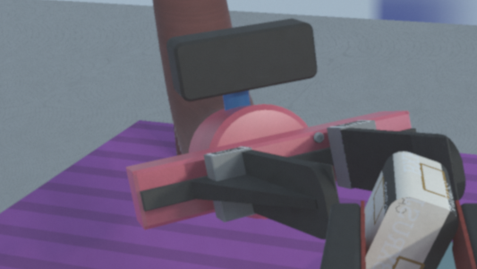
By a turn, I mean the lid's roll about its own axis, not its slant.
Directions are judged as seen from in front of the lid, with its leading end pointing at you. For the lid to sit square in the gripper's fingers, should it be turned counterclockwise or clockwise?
clockwise
